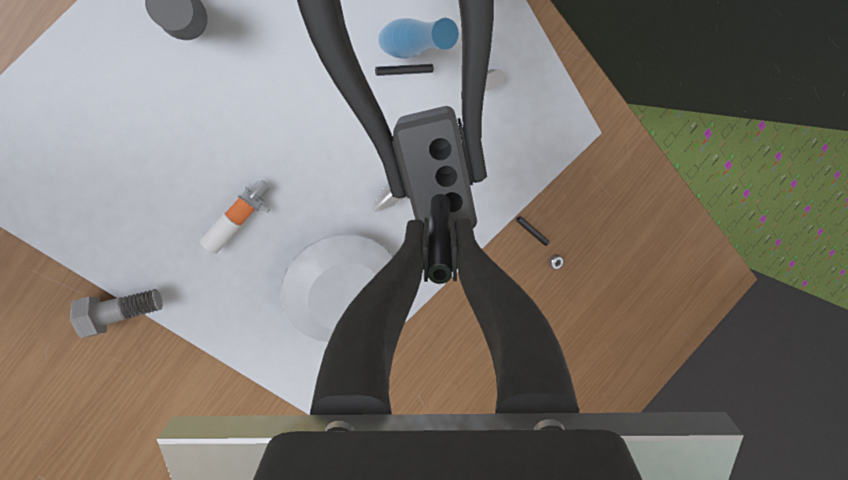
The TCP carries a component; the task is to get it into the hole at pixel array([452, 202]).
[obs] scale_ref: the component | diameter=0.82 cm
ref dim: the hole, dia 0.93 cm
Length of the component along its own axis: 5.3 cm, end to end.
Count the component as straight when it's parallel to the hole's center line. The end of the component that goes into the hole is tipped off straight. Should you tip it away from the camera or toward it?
away
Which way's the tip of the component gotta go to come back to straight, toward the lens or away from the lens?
Away
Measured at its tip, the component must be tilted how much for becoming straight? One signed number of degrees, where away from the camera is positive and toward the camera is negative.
+7°
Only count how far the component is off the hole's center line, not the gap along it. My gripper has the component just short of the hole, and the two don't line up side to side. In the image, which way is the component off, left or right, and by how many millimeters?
Left, 5.0 mm
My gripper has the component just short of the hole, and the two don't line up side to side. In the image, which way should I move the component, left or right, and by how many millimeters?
Right, 5.0 mm
